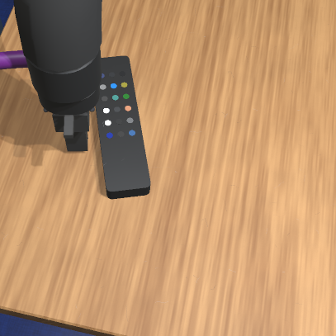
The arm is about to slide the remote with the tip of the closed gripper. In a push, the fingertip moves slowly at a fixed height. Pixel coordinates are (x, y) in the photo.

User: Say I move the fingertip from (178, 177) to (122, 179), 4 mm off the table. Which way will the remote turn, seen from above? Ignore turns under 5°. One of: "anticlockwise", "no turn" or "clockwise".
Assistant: clockwise
